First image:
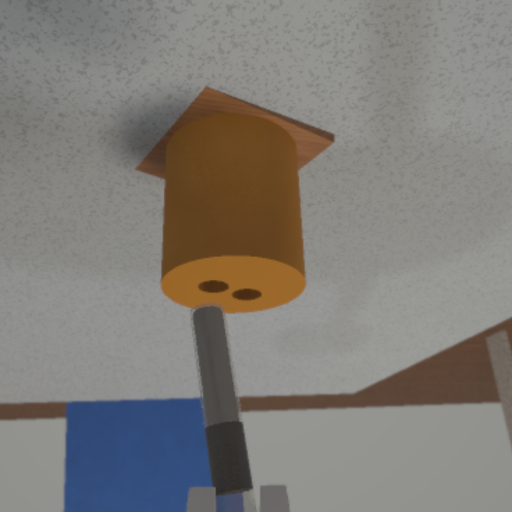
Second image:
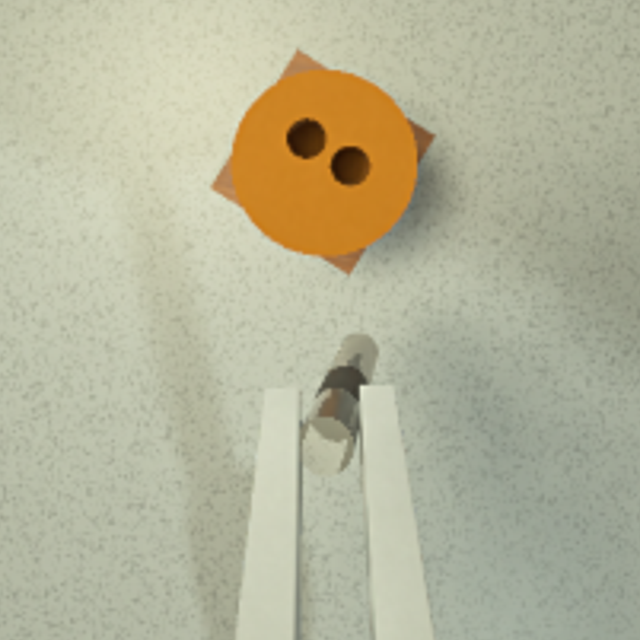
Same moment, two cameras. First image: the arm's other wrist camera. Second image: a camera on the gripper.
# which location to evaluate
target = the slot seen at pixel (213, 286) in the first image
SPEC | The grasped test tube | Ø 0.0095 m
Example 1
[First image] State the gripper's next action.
Tilt the grasped test tube's rear end 8° left, pivoting on its tip. Move the grasped test tube 2.0 mm right and 44.3 mm away from the camera. Then guide it straight in.
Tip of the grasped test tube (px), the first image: [206, 308]
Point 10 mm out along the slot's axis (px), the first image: [213, 313]
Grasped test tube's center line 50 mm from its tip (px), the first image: [235, 503]
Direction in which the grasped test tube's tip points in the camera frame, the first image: [-0.16, -0.91, 0.39]
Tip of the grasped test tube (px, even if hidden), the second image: [359, 351]
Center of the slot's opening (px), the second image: [350, 165]
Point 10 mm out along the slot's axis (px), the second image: [351, 166]
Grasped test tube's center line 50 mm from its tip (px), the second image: [334, 419]
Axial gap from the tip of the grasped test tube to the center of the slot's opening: 25.6 mm
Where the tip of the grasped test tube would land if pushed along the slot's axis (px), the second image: [354, 329]
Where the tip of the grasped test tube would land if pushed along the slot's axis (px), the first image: [207, 225]

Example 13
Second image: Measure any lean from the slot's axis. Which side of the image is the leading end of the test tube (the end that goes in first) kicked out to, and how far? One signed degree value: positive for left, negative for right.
-8°

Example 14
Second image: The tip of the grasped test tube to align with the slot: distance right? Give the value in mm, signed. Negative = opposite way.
-1.1

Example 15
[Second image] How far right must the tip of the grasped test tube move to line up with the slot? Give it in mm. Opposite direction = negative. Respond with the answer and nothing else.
-1.1
